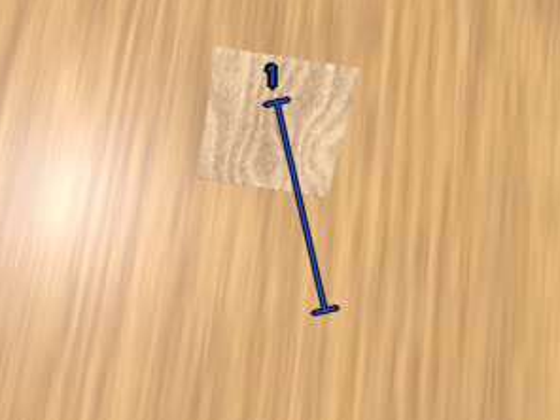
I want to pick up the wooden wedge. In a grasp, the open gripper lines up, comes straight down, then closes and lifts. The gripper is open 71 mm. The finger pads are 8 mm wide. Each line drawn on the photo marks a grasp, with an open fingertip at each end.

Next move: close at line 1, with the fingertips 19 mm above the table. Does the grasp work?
No
